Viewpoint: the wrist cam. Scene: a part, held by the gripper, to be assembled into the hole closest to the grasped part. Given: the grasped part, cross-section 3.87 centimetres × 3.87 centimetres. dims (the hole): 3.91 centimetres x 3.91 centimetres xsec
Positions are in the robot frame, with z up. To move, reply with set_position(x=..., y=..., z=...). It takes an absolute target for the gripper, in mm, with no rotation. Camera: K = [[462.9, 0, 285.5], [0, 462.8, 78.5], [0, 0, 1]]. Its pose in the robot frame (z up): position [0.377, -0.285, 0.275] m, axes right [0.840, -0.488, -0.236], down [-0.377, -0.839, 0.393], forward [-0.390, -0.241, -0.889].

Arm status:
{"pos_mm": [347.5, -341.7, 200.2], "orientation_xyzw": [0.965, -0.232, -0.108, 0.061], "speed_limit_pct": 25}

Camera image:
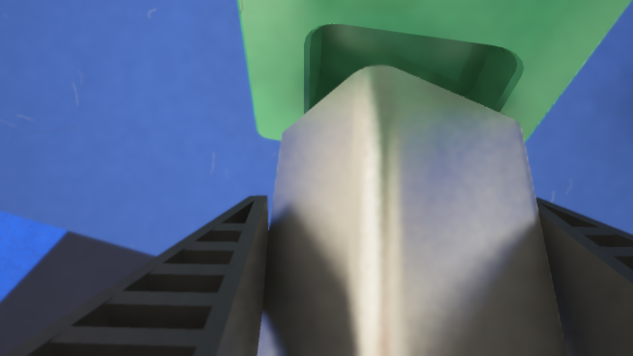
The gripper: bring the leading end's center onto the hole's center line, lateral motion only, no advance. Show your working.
Now at [347.5, -341.7, 200.2]
Move by [2.0, 2.7, 1.8]
x: 347.5 + 2.0 = 349.5
y: -341.7 + 2.7 = -339.0
z: 200.2 + 1.8 = 202.0
Answer: set_position(x=349.5, y=-339.0, z=202.0)
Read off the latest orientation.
[0.965, -0.232, -0.108, 0.061]
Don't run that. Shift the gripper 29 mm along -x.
set_position(x=318.5, y=-341.7, z=200.2)
